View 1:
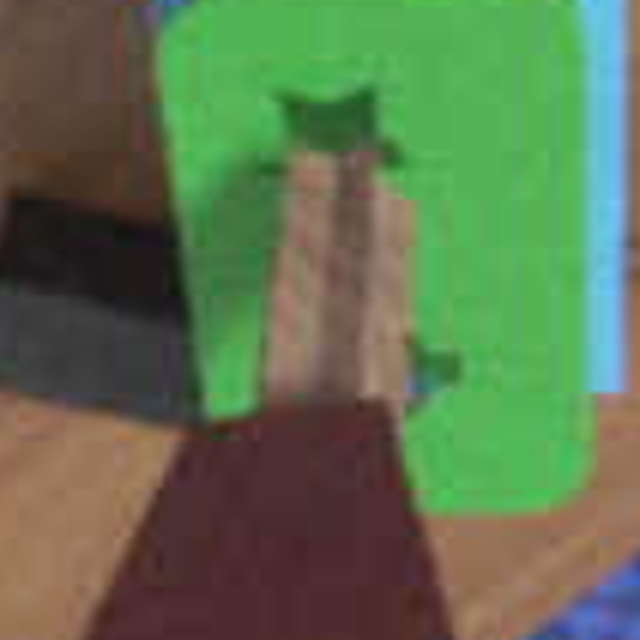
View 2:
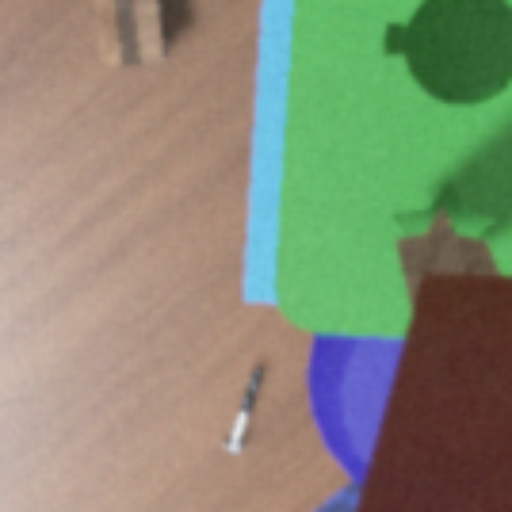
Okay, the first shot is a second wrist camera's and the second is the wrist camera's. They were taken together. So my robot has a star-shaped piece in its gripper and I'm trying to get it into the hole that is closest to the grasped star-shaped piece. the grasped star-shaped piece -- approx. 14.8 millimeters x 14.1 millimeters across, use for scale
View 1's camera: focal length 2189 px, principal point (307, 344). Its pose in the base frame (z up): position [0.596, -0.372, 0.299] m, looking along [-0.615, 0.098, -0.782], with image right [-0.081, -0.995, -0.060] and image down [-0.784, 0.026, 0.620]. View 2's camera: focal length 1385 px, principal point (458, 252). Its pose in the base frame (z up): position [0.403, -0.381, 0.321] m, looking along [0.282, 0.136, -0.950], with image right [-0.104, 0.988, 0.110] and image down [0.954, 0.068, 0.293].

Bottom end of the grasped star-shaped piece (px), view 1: (341, 191)
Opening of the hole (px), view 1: (330, 144)
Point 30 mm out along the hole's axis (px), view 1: (314, 312)
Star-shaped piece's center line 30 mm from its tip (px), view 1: (326, 370)
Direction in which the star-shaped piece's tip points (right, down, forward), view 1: [0.06, -0.62, 0.78]
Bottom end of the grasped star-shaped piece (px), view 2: (440, 254)
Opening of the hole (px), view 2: (444, 234)
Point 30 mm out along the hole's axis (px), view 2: (465, 291)
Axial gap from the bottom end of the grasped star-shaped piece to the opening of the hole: 10 mm
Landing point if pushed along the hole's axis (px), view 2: (434, 236)
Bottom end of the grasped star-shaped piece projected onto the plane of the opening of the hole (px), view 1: (346, 140)
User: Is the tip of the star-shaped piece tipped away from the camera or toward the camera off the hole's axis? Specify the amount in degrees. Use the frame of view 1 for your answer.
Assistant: 0°
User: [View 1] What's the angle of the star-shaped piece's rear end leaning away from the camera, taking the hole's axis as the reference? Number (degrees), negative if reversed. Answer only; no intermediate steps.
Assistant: 0
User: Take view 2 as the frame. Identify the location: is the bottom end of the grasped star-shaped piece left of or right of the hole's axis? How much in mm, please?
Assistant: Left, 2 mm
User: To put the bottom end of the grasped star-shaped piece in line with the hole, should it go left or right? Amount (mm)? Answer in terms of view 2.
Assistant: Right, 2 mm
